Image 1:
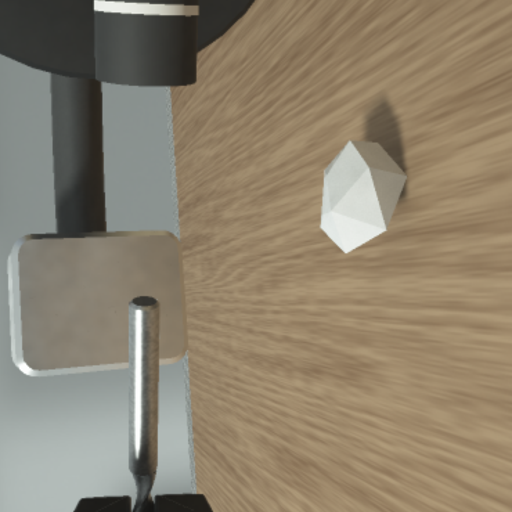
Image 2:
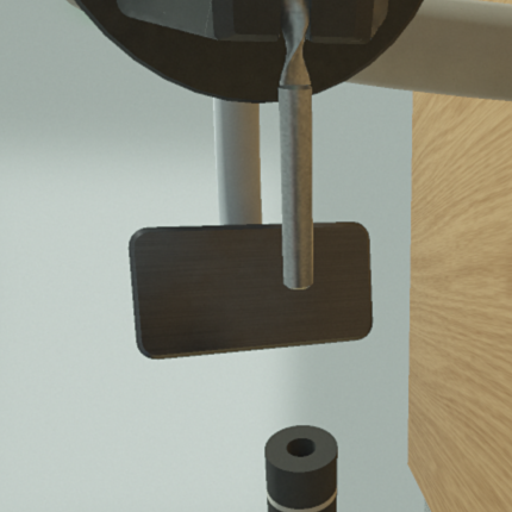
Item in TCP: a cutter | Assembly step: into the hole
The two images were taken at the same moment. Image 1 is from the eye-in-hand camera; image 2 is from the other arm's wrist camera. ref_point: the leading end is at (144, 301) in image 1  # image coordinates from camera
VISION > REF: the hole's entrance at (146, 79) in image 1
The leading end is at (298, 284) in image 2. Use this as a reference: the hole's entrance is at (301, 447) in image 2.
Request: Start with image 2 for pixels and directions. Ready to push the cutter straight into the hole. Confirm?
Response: Yes. It's lined up and straight, so slide it straight in.

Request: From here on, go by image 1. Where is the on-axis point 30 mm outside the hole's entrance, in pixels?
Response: (144, 319)

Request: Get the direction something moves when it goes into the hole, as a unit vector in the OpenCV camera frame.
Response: [0.05, -0.94, -0.34]

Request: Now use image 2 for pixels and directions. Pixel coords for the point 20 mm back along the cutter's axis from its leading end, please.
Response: (295, 132)

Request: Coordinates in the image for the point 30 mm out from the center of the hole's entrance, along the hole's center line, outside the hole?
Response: (298, 266)

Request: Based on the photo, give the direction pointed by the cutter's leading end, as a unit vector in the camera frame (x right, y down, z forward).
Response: [-0.04, 0.90, 0.44]

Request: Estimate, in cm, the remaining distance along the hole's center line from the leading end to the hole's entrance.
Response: 2.7 cm

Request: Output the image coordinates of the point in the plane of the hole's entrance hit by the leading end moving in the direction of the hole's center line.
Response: (301, 447)

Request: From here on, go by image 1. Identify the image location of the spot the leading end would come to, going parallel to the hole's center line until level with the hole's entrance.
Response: (146, 79)

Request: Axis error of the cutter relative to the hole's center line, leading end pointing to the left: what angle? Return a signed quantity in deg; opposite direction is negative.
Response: 0.0

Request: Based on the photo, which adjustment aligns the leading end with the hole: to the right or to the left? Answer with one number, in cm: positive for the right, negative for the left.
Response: 0.0
